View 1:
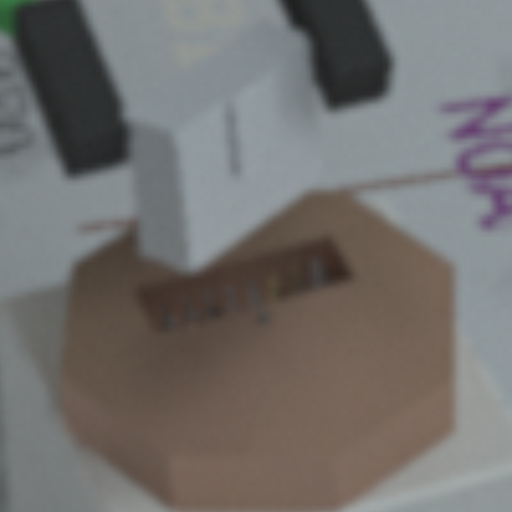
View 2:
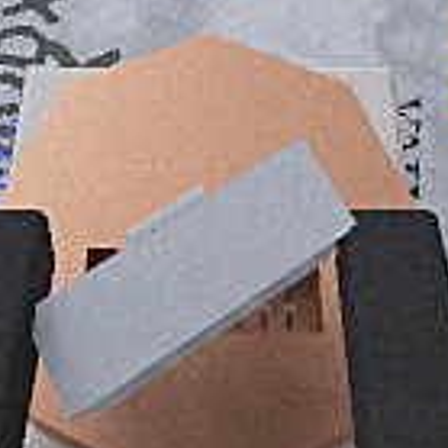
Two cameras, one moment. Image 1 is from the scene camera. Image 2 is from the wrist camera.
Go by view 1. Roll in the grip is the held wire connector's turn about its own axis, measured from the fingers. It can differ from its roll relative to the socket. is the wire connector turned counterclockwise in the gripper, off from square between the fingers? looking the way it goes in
yes
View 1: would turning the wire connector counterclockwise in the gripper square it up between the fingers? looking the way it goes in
no
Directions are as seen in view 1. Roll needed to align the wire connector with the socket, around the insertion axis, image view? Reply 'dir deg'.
cw 31.0
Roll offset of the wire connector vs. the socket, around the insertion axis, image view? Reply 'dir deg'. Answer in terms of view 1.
ccw 31.0
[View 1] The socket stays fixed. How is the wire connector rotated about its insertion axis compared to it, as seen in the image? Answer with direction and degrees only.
counterclockwise 31.0 degrees
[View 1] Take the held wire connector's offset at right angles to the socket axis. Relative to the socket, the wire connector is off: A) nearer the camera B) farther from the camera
B
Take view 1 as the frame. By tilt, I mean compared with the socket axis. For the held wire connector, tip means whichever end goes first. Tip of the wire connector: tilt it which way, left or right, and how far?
3.0° to the left
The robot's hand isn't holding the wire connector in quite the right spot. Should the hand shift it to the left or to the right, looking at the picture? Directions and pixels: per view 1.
It should shift it to the right.
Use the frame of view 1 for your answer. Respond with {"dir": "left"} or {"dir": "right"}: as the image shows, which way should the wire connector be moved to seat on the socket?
{"dir": "right"}
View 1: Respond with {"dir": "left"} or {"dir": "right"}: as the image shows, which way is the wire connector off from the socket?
{"dir": "left"}
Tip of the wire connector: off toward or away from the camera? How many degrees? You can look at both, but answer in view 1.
Toward, 10.4°
